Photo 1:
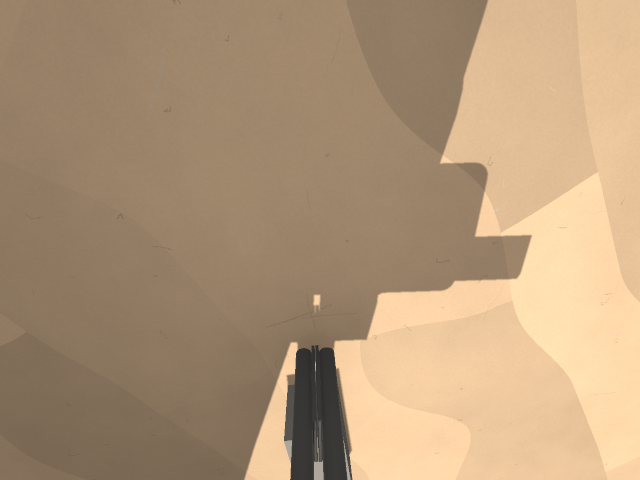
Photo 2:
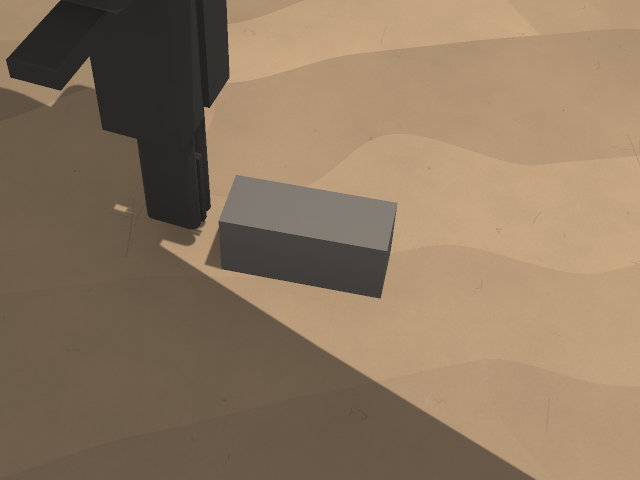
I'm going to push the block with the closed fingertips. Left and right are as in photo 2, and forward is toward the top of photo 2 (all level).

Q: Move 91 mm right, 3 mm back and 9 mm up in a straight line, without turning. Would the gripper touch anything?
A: Yes.
